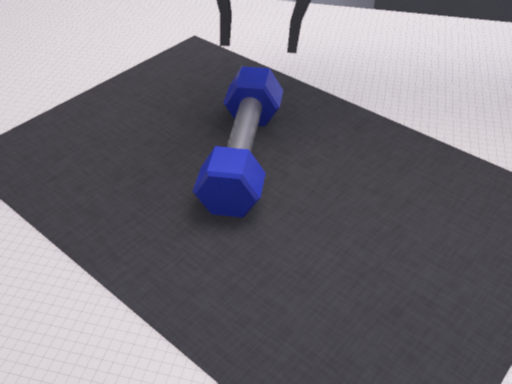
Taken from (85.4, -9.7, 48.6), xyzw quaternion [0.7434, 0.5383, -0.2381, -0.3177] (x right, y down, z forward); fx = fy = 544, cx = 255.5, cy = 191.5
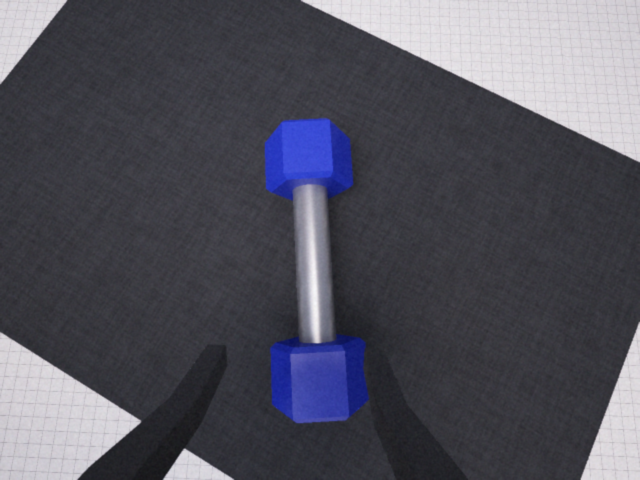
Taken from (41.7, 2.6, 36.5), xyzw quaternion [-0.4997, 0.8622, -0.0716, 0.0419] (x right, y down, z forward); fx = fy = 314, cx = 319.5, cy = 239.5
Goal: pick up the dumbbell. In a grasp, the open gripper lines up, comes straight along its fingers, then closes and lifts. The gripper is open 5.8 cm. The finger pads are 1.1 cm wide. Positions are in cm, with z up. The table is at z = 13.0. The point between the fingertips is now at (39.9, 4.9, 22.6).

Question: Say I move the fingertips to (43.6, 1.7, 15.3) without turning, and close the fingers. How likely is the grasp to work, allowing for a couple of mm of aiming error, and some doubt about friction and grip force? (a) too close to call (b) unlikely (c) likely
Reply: c
